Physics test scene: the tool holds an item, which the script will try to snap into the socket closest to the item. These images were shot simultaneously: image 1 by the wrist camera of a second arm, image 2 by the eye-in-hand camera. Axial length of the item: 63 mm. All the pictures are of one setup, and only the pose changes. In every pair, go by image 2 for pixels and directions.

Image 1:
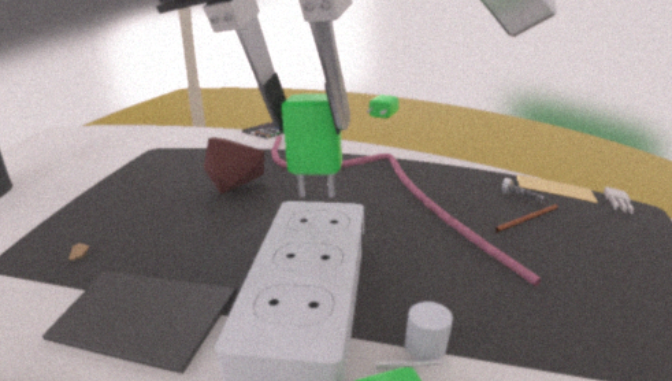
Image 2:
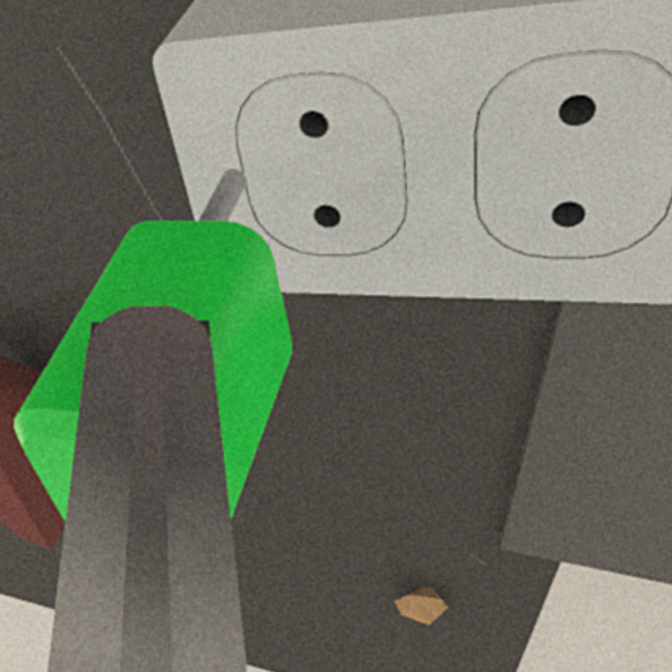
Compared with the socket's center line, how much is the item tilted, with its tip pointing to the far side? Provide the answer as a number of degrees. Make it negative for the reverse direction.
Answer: -1
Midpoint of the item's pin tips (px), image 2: (245, 223)
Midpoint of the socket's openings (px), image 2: (320, 172)
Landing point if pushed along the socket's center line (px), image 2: (264, 185)

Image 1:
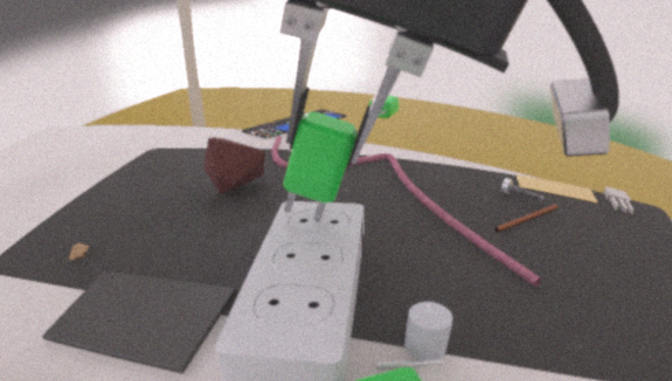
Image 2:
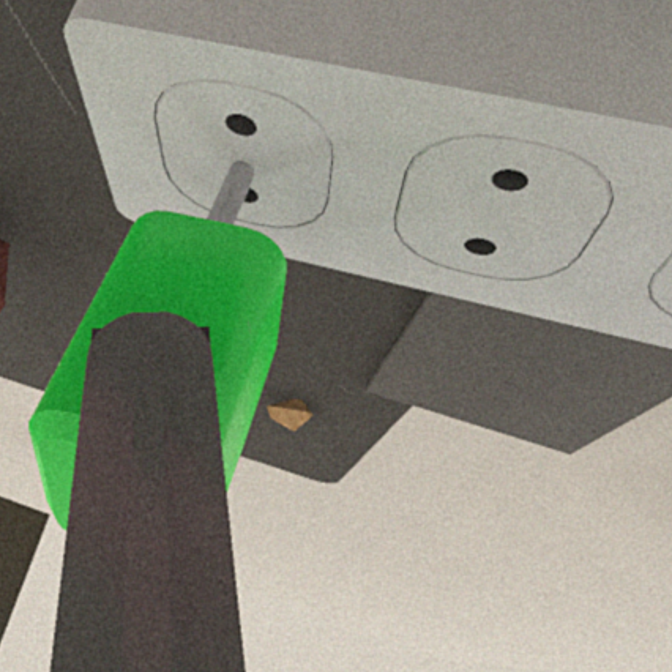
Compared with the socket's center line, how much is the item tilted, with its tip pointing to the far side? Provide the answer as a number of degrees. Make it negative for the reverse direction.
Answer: +18
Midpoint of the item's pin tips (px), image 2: (239, 213)
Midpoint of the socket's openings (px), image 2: (242, 161)
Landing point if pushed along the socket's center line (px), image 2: (245, 197)

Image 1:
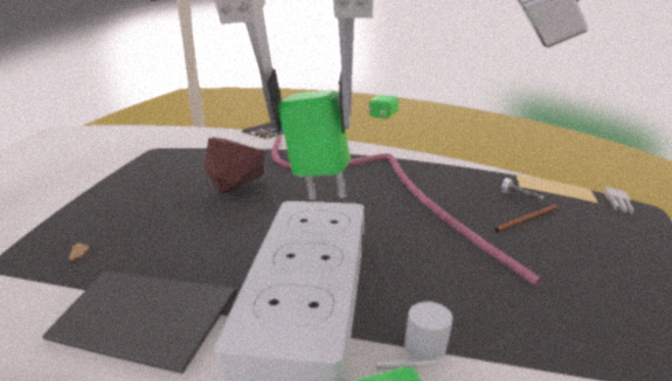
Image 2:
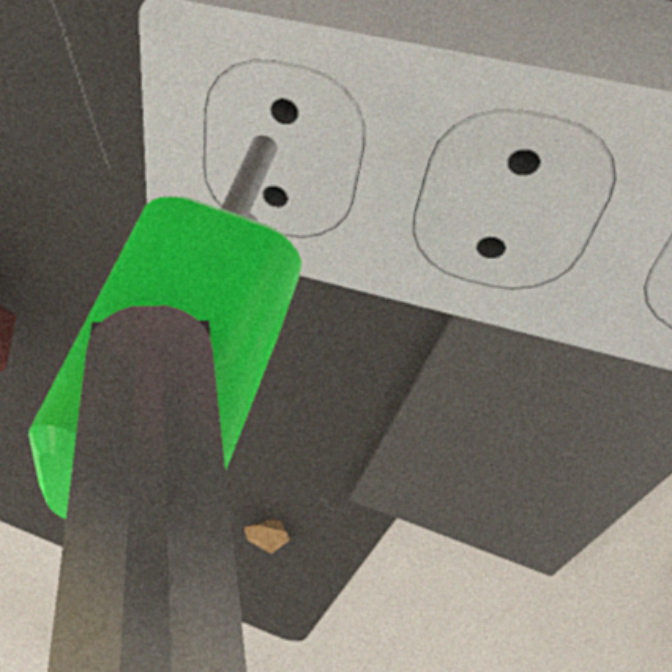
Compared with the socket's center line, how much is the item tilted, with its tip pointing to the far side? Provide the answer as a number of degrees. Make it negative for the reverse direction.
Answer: -8
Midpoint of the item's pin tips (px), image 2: (256, 183)
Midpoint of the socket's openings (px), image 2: (279, 156)
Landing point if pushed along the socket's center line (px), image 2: (283, 129)

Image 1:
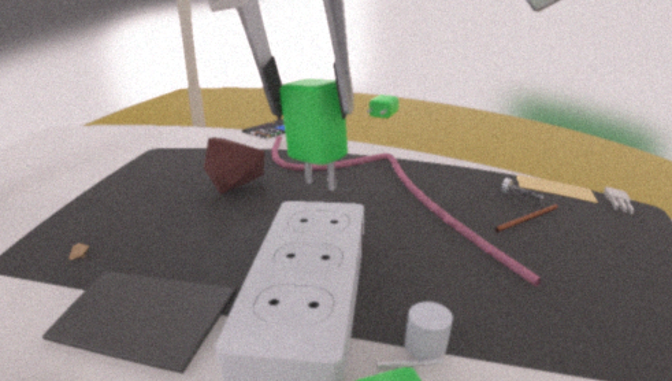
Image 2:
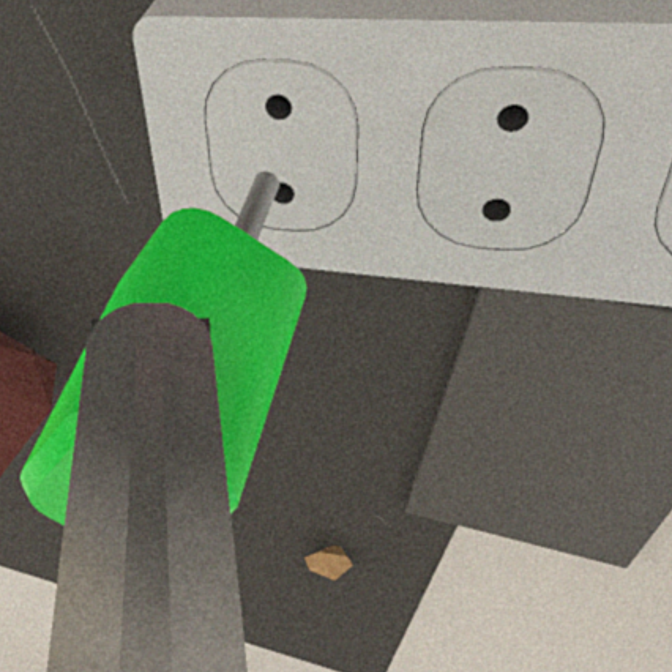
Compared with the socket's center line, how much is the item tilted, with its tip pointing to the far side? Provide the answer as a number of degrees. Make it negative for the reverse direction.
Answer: -3
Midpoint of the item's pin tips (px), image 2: (239, 213)
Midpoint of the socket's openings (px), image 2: (280, 152)
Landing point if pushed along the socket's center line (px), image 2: (271, 144)
